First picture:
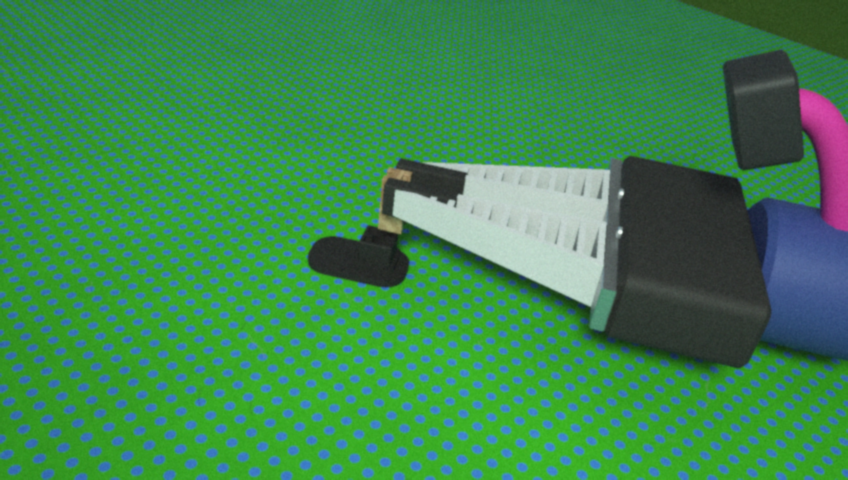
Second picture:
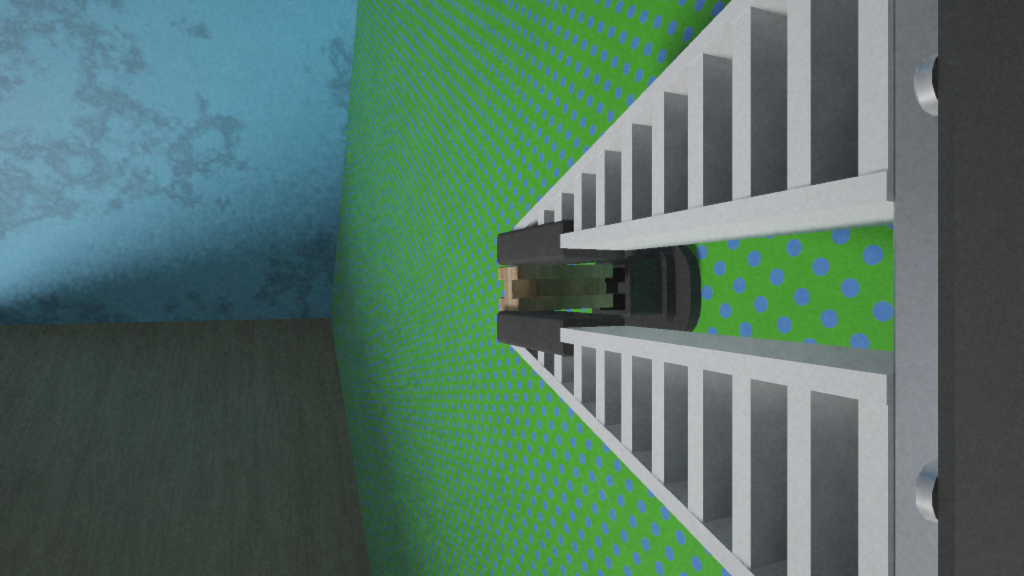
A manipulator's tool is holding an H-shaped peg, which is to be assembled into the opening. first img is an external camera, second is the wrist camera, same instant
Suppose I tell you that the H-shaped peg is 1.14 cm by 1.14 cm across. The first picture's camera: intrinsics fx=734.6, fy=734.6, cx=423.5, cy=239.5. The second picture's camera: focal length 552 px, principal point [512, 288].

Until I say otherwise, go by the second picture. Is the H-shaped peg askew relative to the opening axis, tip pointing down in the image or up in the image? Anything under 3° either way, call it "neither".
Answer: neither
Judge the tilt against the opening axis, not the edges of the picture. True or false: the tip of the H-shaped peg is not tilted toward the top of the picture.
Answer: False
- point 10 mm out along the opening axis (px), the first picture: [380, 219]
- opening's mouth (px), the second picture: [611, 288]
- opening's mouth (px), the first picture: [379, 236]
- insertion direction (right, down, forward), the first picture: [-0.11, 0.82, 0.56]
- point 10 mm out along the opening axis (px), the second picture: [582, 288]
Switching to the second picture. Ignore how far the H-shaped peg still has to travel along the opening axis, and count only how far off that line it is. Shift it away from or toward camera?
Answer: Away
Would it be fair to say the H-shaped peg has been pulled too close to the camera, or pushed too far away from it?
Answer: pulled
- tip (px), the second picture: [601, 285]
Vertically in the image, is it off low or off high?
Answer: High
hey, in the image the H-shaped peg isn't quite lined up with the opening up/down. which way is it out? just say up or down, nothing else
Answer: up
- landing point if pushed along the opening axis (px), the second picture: [624, 285]
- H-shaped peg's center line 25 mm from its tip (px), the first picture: [396, 181]
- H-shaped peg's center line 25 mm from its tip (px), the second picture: [519, 288]
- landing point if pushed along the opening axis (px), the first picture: [391, 238]
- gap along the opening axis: 8 mm
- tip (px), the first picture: [392, 225]
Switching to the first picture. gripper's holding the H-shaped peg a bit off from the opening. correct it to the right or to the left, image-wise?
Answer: to the left
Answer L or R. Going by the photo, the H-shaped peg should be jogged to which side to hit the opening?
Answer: L
